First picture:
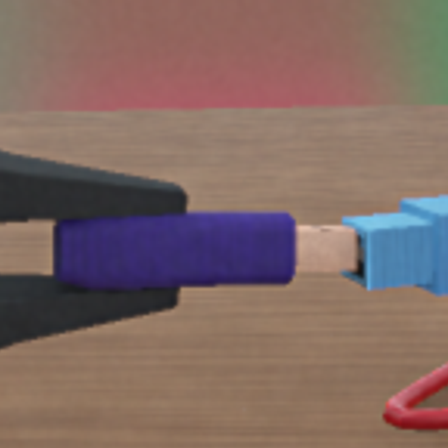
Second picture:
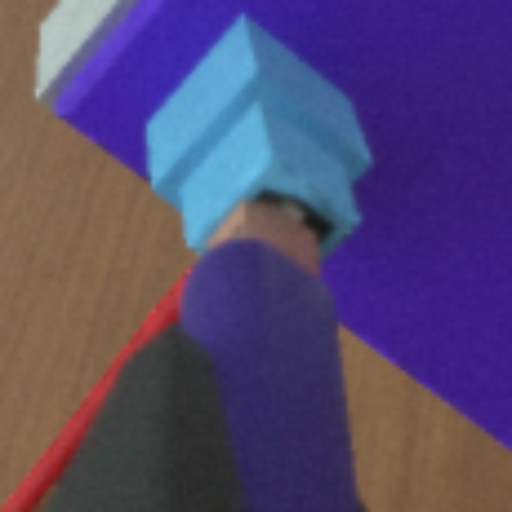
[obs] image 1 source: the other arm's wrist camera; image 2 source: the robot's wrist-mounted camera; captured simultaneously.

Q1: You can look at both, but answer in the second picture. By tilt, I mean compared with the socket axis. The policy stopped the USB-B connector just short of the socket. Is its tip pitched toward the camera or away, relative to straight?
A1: Its tip is pitched away from the camera.
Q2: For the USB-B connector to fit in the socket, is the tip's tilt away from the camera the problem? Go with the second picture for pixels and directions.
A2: Yes
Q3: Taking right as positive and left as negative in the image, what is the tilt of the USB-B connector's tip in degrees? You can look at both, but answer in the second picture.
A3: 4°
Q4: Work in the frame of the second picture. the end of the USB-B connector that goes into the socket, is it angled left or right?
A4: right
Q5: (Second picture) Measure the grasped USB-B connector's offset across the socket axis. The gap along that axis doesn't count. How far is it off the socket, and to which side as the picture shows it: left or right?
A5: 1.6 mm to the left
